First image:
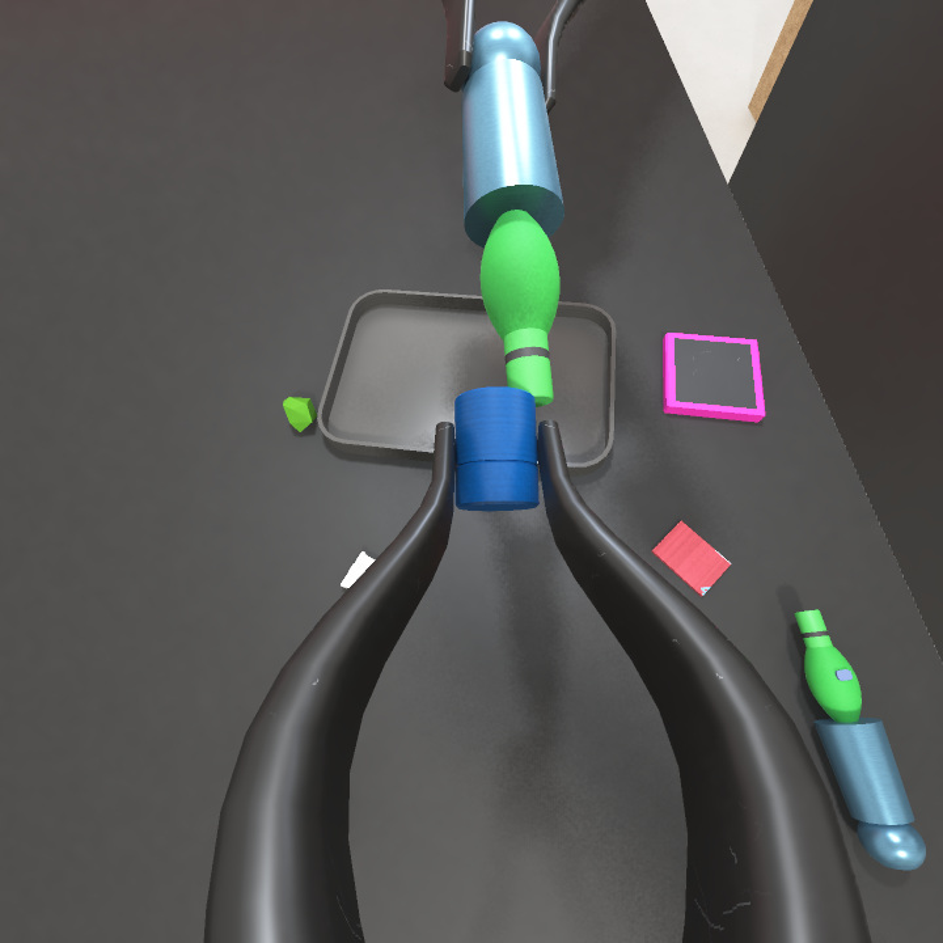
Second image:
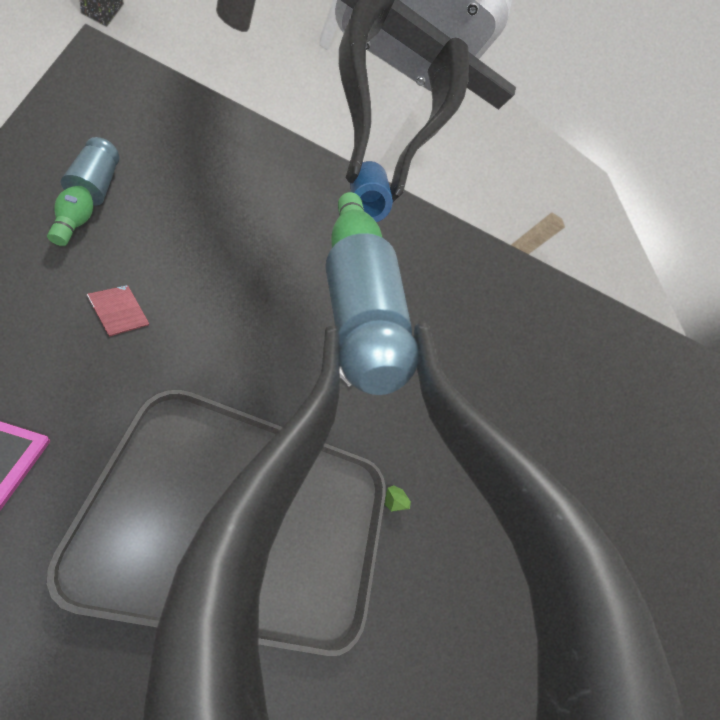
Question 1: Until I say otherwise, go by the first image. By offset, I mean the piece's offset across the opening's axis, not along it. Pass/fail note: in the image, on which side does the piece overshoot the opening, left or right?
Right

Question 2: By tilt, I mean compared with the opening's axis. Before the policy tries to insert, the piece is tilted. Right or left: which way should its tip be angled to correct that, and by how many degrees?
Left, 3 degrees

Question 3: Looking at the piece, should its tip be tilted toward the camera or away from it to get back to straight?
toward

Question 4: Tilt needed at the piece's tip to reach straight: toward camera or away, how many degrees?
Toward, 2°

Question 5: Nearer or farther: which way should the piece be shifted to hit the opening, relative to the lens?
Nearer

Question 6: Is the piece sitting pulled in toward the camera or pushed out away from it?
Pushed out away from the camera, 5 mm.

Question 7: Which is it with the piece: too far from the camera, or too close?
Too far from the camera, 5 mm.
